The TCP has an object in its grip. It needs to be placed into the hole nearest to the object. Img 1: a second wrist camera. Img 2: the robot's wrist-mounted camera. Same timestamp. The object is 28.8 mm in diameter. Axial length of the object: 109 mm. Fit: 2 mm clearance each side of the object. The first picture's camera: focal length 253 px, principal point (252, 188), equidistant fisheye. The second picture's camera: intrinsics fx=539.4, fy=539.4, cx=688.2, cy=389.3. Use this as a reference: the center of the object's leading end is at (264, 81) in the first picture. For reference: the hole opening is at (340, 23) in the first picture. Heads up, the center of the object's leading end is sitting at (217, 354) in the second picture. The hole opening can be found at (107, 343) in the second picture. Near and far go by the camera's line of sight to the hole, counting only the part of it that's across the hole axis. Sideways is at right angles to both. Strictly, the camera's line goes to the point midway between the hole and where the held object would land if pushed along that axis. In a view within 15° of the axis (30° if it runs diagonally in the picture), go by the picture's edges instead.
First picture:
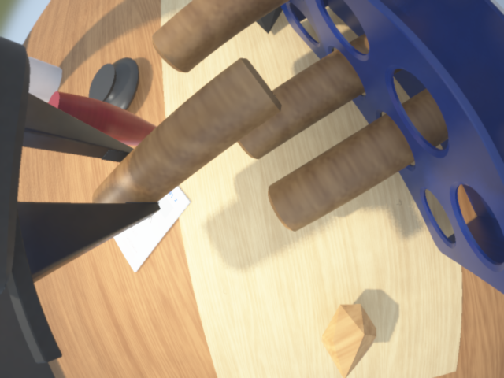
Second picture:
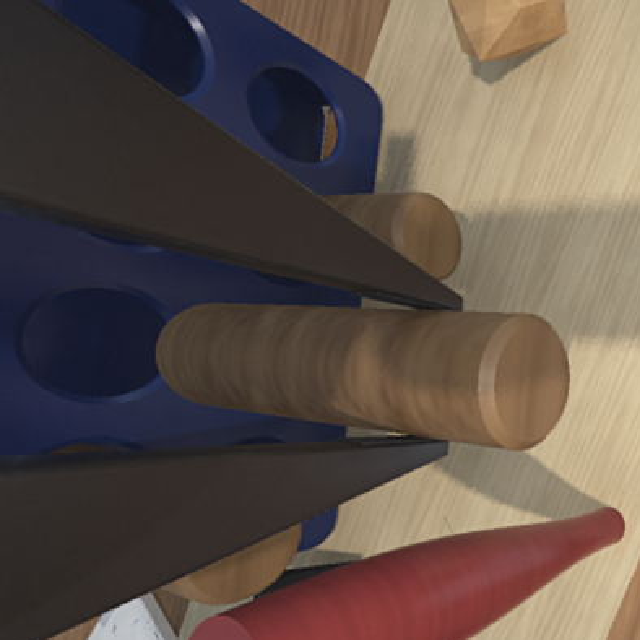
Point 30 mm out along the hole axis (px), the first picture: (280, 60)
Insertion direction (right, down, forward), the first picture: [0.81, -0.50, -0.31]
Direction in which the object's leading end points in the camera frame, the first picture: [0.80, -0.52, -0.29]
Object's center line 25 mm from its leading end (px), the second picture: (274, 359)
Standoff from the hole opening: 40.7 mm
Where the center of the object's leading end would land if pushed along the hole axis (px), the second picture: (133, 344)
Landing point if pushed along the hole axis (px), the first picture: (342, 32)
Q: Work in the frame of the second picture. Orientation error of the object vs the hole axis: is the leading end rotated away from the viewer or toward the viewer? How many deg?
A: Away, 1°
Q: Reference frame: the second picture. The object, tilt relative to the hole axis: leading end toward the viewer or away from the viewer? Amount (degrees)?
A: Away, 1°
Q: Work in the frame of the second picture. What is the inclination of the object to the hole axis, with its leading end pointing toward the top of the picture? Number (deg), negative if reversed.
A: -1
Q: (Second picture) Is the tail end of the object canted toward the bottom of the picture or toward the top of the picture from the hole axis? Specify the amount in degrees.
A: Up, 1°
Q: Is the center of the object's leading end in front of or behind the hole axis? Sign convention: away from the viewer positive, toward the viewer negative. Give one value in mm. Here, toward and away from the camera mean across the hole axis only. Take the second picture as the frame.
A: +5.9
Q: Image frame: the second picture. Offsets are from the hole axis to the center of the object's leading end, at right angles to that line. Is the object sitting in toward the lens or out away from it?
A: out
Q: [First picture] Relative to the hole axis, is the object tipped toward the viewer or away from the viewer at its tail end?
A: Toward
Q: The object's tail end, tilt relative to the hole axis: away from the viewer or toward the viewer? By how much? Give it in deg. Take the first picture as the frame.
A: Toward, 2°
